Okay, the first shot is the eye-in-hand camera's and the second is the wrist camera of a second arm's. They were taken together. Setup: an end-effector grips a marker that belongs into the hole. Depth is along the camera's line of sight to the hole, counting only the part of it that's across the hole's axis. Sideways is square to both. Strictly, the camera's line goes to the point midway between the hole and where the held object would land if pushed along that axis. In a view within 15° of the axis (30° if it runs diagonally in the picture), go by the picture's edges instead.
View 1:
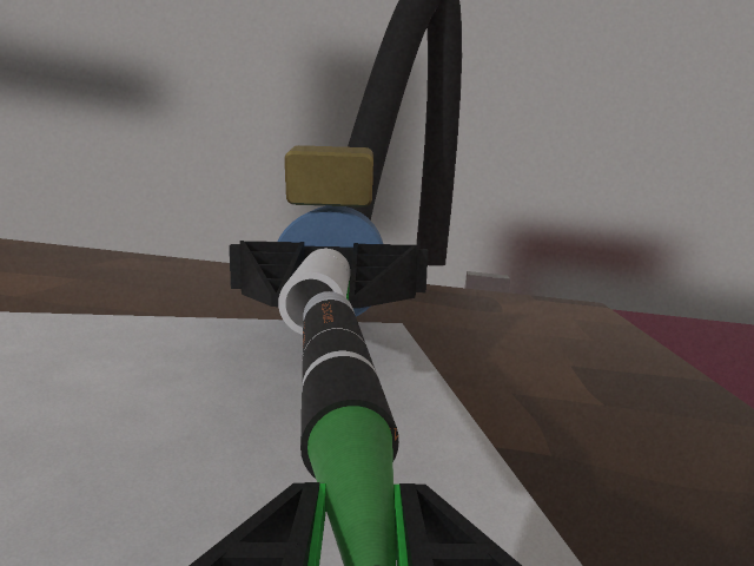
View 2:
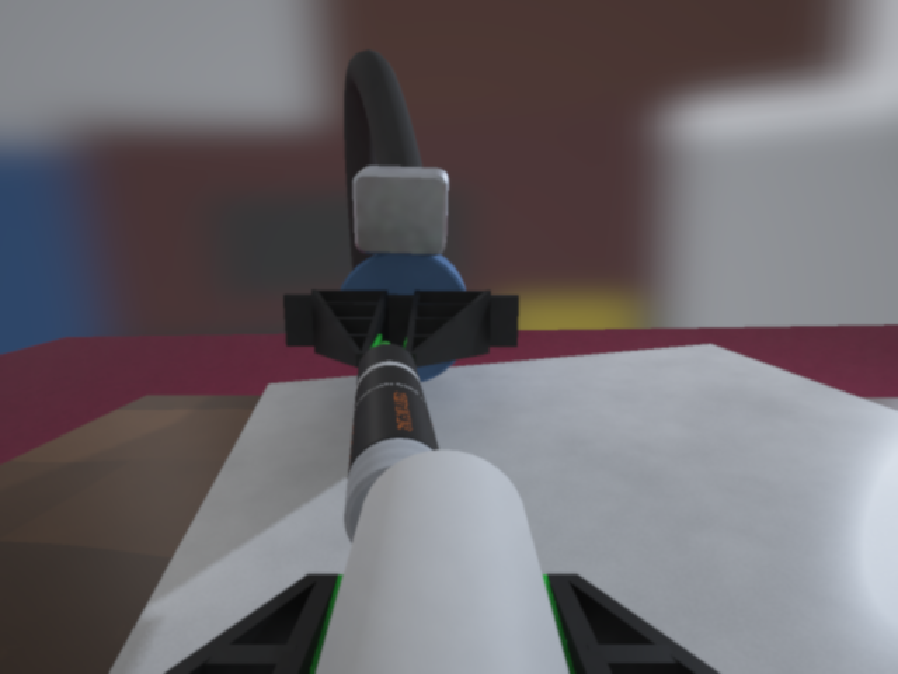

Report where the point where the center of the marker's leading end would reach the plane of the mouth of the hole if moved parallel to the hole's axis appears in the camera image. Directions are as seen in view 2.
(397, 541)
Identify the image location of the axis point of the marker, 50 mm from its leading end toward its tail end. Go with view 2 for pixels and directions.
(390, 412)
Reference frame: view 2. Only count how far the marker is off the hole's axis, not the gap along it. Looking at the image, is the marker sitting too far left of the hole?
Yes
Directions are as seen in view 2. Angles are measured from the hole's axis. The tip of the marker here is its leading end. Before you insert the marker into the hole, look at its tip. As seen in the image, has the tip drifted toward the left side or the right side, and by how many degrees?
The right side, 7 degrees
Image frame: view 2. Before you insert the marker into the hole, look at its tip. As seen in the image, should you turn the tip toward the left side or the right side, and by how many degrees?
The left side, 7 degrees
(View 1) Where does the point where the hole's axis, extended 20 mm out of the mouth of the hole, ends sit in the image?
(304, 319)
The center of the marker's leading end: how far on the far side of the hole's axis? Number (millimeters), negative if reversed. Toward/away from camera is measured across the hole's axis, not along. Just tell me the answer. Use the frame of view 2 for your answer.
3
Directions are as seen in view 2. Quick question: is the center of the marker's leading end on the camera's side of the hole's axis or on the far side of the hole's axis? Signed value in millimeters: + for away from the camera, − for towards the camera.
3
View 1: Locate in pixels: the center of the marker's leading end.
(328, 315)
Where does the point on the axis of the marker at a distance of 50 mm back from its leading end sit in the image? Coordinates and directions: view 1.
(337, 368)
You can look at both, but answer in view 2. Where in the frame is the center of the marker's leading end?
(400, 519)
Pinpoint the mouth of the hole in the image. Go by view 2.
(443, 527)
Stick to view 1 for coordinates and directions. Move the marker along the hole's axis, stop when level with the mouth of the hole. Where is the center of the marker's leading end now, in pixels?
(329, 310)
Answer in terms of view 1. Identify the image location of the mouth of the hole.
(311, 304)
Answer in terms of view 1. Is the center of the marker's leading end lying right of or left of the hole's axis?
Right
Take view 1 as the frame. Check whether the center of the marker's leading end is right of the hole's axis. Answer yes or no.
Yes
